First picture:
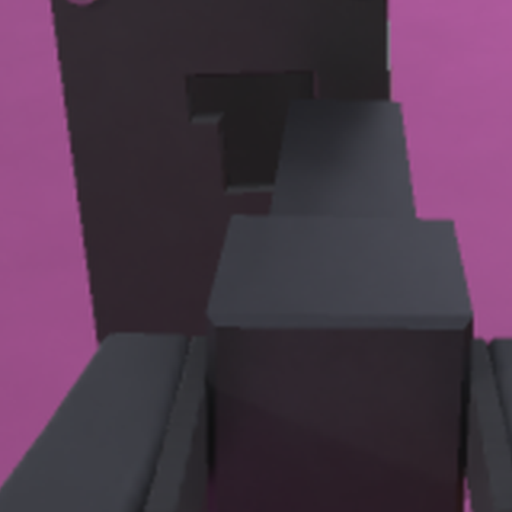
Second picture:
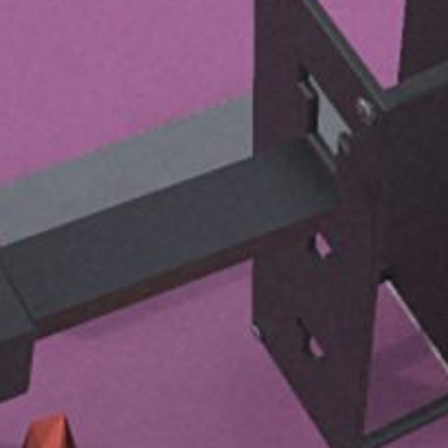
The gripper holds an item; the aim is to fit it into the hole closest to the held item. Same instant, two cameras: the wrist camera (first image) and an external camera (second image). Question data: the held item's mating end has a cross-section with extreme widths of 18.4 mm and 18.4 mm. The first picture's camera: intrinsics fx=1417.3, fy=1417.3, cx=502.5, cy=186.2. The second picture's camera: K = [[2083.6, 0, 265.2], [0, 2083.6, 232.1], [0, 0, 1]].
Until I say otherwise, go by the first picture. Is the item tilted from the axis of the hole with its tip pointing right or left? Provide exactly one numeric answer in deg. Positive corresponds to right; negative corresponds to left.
+1
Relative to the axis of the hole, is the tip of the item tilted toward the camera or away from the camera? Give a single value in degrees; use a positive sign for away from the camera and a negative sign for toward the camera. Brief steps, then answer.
If it were straight, the item would be seen about 23° from end-on
It's seen about 16° from end-on
Its rear end leans 23 - 16 = 7° toward the camera, so its tip points away from the camera
Answer: +7
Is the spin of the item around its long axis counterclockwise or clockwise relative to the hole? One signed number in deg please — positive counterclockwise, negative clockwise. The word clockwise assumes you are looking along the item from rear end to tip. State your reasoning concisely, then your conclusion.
Across its tip, its midline runs from (289, 151) to (399, 154)
Matched to the hole, that would run from (289, 155) to (399, 150)
So it's rolled about 4° clockwise
Answer: -4
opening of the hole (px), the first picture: (255, 133)
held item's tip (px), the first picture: (344, 153)
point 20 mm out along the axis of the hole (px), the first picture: (249, 179)
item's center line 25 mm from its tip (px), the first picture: (343, 197)
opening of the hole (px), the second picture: (322, 125)
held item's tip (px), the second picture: (317, 194)
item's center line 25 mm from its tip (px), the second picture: (215, 232)
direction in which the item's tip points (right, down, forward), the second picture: [0.87, -0.33, 0.37]
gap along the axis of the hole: 10.1 mm
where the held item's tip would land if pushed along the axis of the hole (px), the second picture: (357, 175)
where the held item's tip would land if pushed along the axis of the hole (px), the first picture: (344, 131)
